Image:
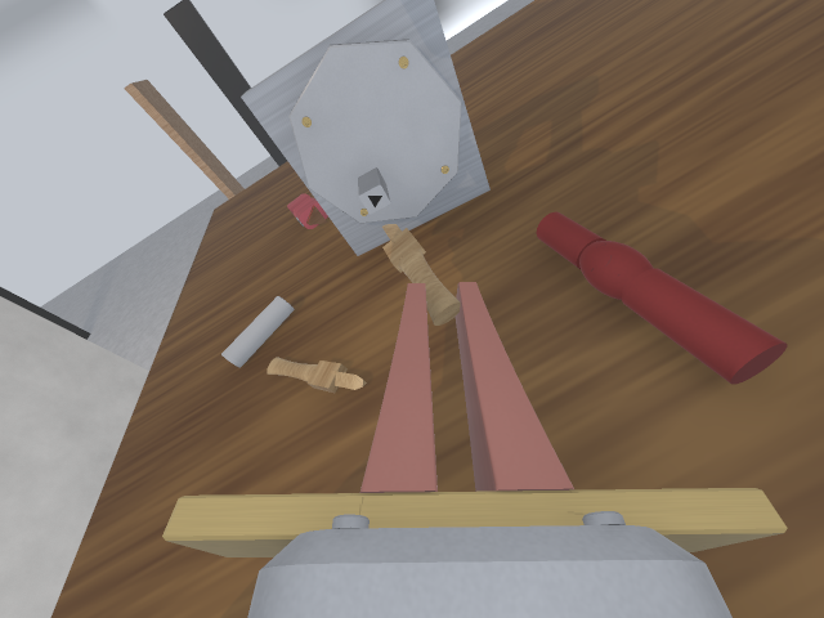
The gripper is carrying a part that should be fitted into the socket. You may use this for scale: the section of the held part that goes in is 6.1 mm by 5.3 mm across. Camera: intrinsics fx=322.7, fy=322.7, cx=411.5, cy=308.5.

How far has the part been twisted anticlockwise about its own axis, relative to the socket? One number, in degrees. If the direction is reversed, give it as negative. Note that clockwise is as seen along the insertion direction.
8
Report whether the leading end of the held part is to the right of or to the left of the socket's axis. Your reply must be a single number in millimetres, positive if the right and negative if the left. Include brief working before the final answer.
Tip at (387,226), socket at (375,199)
Gap along the axis ≈ 25.2 mm
Pushed straight in, it lands at (382,199)
Its miss has a component of 7.3 px to the right
Scale that way ≈ 2.12 px/mm
Offset = 7.3 / 2.12 = 3.4 mm
So: 3.4
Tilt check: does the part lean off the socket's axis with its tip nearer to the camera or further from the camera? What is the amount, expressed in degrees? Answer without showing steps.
4 deg further
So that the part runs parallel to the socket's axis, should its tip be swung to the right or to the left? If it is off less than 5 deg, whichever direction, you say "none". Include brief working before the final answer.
Tip at (387,226)
50 mm back along its center line: (433,292)
If it were straight, that would be at (403,307)
The difference has a component of 31.8 px to the right
At about 3.29 px/mm, that's 31.8 / 3.29 = 9.7 mm
Its tail end leans asin(9.7 / 50) = 11° that way, so its tip points to the left
So: Right
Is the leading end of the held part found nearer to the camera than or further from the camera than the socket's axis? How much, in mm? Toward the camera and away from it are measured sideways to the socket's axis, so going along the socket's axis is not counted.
0.5 mm further
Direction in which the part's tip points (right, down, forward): [-0.33, -0.59, 0.74]
